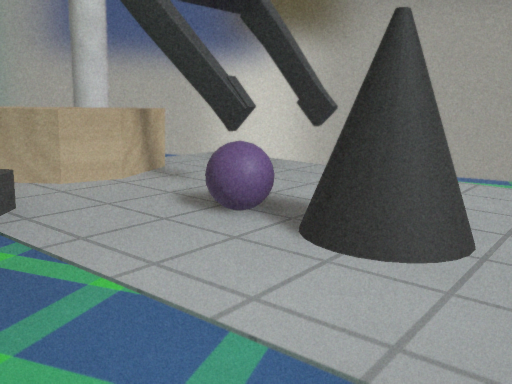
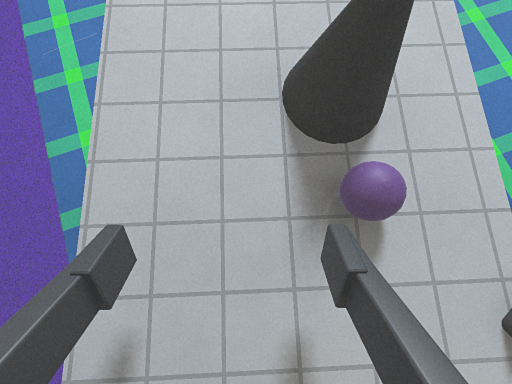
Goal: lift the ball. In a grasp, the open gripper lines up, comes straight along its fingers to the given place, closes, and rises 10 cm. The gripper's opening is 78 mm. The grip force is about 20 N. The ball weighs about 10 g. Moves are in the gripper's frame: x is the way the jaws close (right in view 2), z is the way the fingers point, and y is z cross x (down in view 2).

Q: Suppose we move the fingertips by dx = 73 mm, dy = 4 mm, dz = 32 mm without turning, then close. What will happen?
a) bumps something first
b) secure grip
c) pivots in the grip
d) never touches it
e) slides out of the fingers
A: b

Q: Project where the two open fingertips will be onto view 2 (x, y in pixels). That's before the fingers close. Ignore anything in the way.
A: (297, 204) and (442, 203)
